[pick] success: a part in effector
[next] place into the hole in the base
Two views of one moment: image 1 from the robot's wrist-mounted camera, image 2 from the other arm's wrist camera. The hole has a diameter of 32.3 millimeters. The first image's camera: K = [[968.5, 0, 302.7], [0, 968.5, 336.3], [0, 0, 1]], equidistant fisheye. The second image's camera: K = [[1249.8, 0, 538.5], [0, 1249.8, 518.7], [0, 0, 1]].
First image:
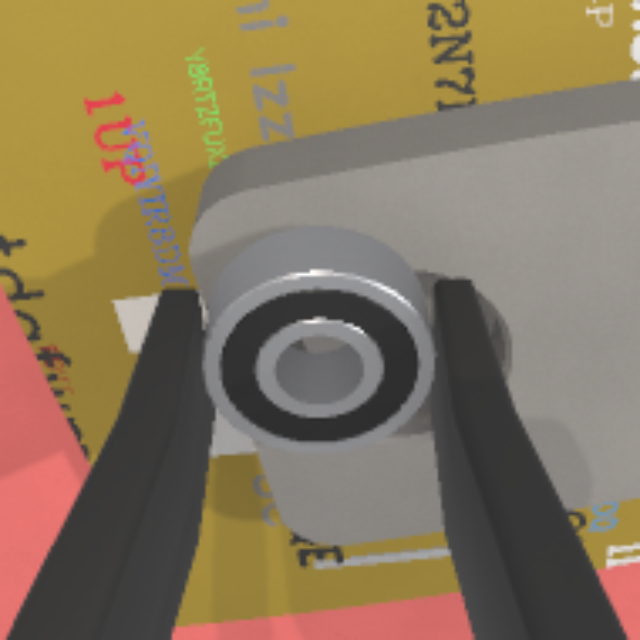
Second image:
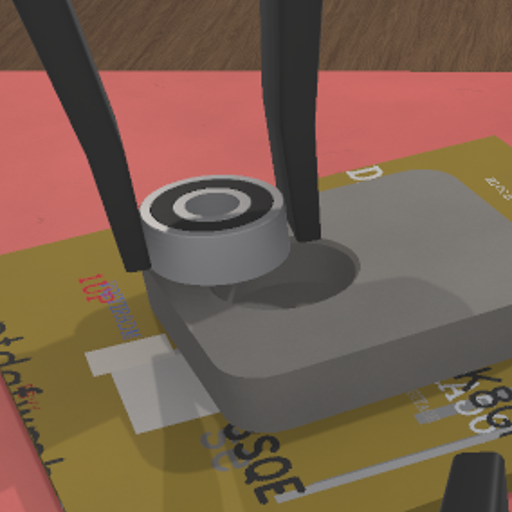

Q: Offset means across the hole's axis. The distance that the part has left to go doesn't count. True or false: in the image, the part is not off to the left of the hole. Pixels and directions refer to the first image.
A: False
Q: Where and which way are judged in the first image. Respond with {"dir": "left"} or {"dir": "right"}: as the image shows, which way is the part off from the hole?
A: {"dir": "left"}
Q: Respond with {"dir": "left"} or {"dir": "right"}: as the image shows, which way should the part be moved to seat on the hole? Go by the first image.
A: {"dir": "right"}
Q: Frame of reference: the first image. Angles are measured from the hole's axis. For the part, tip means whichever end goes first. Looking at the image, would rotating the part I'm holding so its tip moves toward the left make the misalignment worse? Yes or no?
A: Yes
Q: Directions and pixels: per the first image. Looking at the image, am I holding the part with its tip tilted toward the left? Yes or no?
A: Yes
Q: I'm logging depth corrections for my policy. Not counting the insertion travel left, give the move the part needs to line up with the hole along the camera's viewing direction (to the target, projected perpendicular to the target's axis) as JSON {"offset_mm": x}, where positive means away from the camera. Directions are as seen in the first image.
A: {"offset_mm": 10.7}
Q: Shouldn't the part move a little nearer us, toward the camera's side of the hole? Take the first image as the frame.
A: No
